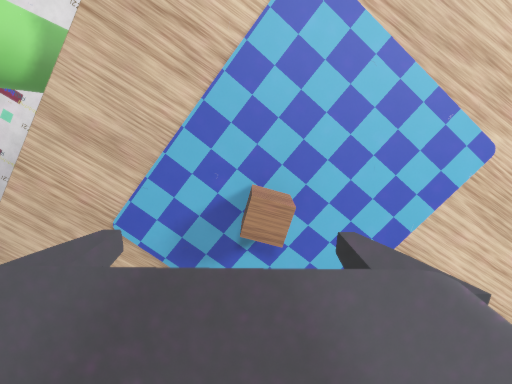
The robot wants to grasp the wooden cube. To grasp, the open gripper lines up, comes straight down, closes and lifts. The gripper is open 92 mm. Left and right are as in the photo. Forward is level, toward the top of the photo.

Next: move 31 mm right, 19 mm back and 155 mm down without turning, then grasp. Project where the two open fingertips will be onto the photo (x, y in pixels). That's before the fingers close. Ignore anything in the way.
(229, 188) and (318, 189)

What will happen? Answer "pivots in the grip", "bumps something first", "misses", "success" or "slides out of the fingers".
slides out of the fingers
